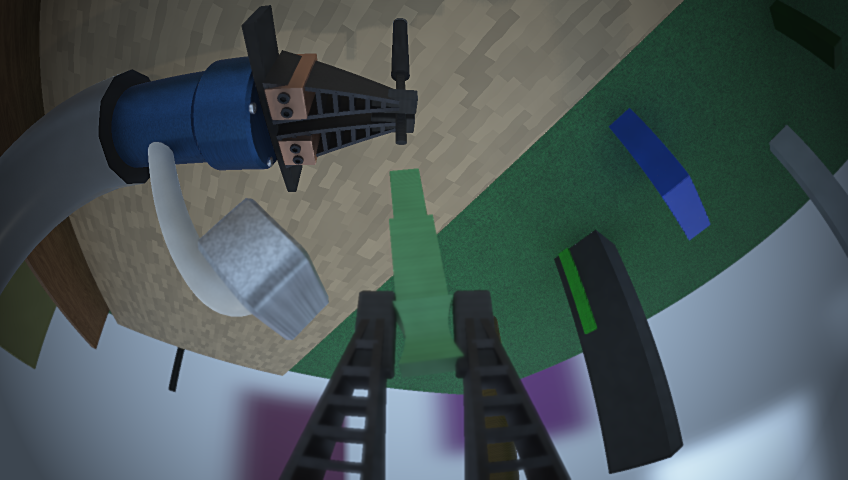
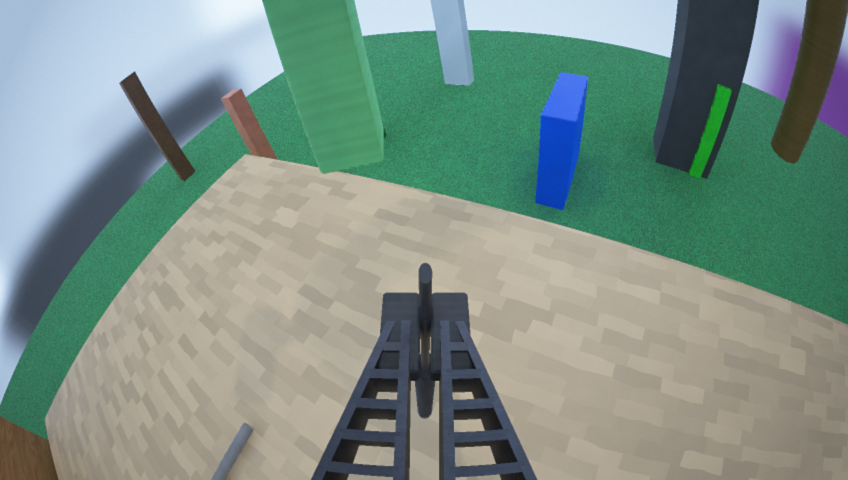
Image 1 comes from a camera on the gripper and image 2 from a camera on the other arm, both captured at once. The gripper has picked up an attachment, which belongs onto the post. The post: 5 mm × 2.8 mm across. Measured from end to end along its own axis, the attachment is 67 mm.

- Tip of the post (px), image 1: (401, 142)
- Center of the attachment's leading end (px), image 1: (404, 177)
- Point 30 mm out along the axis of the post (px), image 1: (402, 197)
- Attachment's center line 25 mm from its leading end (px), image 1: (412, 231)
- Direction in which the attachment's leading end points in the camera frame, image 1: [-0.12, -0.79, 0.60]
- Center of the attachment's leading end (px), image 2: (354, 149)
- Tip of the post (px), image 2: (425, 272)
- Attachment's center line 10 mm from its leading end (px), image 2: (334, 80)
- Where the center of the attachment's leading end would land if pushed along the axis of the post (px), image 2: (377, 271)
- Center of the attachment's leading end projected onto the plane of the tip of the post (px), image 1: (403, 126)
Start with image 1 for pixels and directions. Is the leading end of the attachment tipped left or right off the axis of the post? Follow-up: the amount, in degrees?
4° left
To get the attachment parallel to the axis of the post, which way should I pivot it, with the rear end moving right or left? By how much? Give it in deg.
4° left
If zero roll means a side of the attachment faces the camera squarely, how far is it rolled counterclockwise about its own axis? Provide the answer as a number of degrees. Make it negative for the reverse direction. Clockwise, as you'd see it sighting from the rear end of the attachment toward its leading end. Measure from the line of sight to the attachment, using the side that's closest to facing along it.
-3
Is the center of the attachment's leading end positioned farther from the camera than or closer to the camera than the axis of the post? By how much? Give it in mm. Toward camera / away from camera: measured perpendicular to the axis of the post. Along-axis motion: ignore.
9.5 mm closer
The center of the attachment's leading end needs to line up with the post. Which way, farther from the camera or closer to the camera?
Farther
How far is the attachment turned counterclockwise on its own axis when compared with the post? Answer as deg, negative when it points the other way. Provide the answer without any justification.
+6
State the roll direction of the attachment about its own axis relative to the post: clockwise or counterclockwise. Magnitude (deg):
6° counterclockwise
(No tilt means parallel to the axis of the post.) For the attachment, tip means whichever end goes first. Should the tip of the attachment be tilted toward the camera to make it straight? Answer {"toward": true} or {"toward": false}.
{"toward": true}
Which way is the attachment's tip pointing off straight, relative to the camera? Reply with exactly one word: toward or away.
away
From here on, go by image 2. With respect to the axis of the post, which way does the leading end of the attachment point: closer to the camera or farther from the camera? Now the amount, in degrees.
5° closer
